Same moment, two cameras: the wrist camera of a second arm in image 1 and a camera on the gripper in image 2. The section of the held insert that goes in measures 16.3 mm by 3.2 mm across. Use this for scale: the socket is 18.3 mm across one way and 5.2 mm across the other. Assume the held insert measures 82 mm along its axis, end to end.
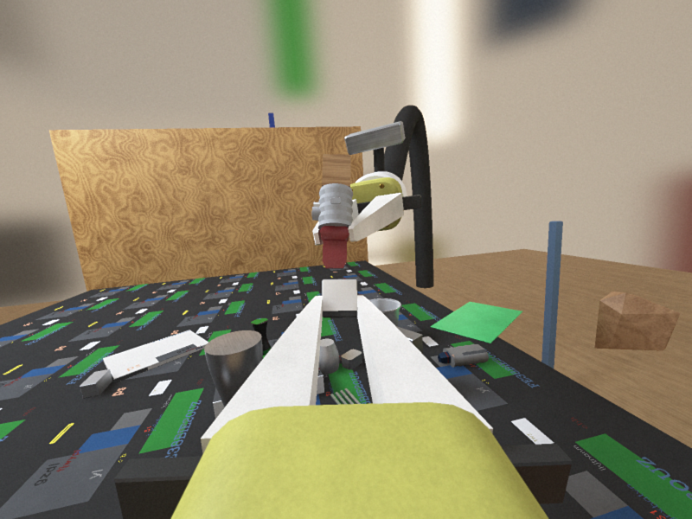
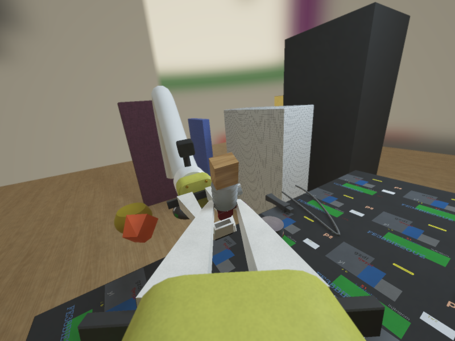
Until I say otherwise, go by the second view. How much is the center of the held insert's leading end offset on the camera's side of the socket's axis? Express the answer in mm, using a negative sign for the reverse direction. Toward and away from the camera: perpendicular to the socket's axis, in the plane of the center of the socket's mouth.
-1.6
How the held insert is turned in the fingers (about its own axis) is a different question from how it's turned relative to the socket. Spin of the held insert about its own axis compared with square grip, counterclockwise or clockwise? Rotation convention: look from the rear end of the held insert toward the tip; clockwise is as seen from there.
counterclockwise
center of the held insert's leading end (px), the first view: (334, 268)
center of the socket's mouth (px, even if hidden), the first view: (339, 280)
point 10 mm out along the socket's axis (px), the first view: (339, 266)
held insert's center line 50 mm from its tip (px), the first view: (336, 199)
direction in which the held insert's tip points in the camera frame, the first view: [-0.01, 0.97, -0.22]
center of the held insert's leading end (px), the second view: (225, 217)
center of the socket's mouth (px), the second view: (222, 223)
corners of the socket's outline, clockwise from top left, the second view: (214, 224), (229, 218), (231, 222), (216, 228)
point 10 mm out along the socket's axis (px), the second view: (222, 218)
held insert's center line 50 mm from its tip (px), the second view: (224, 187)
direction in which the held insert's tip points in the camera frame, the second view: [0.01, 0.73, 0.68]
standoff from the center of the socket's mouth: 8.6 mm
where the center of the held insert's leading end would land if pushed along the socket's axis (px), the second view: (225, 222)
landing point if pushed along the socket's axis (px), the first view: (334, 280)
